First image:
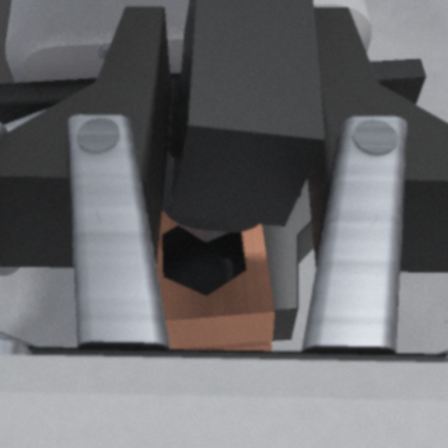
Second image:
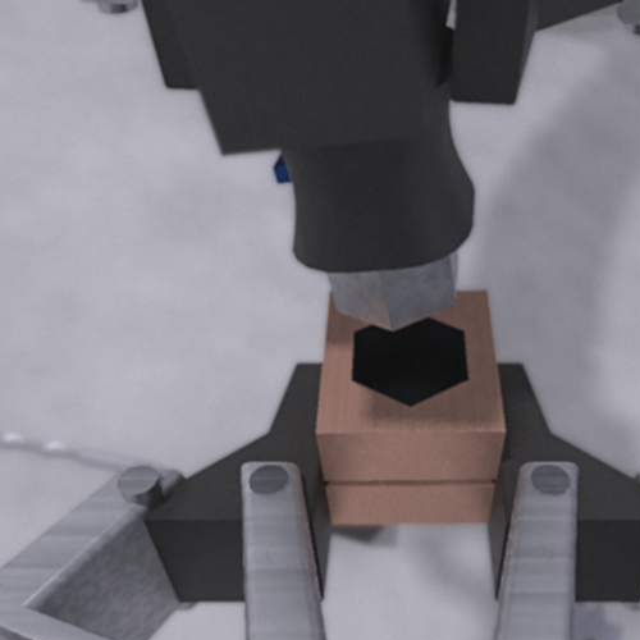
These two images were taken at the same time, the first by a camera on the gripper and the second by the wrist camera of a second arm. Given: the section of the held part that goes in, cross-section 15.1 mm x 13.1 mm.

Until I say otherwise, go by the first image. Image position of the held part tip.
(207, 202)
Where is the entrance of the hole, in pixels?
(203, 252)
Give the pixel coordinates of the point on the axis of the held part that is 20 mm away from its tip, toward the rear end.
(225, 136)
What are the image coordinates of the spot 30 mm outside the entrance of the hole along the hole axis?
(197, 144)
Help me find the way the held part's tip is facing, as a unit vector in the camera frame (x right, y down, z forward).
[-0.14, 0.66, 0.74]
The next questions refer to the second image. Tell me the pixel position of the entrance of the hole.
(409, 355)
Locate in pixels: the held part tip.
(400, 289)
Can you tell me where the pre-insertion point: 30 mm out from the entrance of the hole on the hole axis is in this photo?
(410, 140)
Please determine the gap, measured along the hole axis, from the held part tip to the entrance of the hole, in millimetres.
13
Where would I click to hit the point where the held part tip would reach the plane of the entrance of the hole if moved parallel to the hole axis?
(401, 364)
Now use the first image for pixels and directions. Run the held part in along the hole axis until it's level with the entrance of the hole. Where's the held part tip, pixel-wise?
(208, 243)
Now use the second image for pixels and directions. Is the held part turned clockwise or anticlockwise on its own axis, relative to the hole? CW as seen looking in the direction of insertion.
clockwise
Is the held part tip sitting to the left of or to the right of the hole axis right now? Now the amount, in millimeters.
1 mm left
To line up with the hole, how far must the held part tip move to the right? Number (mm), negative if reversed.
1
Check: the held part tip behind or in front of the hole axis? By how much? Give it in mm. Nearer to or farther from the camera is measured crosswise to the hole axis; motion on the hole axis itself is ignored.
2 mm in front
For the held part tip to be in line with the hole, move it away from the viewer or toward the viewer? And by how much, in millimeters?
2 mm away
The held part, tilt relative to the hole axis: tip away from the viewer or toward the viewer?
toward
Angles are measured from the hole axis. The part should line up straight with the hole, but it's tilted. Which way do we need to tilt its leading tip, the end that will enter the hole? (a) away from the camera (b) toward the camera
a
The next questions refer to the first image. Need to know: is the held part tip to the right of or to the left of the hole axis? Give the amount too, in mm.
1 mm right
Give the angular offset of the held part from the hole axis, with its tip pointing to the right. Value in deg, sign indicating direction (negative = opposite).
-9
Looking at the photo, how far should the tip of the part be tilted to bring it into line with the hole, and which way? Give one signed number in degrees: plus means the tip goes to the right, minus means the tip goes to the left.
9°
